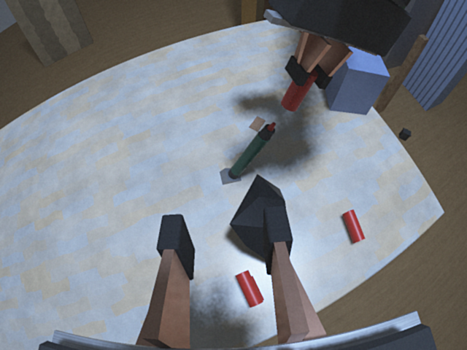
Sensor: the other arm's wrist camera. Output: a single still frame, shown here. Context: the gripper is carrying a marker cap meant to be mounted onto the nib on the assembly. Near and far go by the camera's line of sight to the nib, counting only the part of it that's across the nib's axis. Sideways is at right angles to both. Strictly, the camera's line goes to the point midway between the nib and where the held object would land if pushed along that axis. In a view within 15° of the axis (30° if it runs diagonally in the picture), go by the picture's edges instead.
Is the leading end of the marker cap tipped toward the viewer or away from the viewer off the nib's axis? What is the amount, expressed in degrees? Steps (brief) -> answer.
Leading end at [288, 105]
20 mm back along its center line: [297, 89]
If it were straight, that would be at [300, 91]
The difference has a component of 0.0 px away from the viewer
At about 0.51 px/mm, that's 0.0 / 0.51 = 0.0 mm
Its tail end leans asin(0.0 / 20) = 0° that way
So: 0°
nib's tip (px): [274, 123]
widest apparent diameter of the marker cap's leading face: 18 px
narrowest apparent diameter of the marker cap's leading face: 9 px
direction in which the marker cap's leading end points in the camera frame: [-0.28, 0.55, 0.79]
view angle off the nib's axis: 52°
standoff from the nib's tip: 28.9 mm
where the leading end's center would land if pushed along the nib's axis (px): [274, 123]
